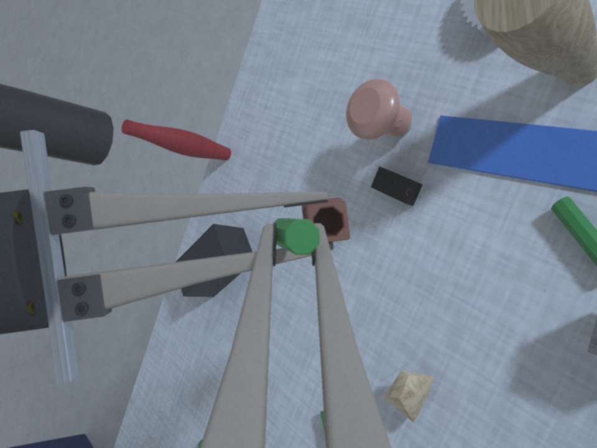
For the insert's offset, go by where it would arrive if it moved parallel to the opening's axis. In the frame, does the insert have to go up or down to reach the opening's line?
It has to go up in the frame.
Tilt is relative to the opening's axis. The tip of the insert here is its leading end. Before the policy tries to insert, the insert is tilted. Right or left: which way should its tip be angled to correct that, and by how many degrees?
Right, 8.0 degrees
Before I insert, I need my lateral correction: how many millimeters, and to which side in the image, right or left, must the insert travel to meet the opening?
17.7 mm, right
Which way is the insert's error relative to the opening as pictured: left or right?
Left
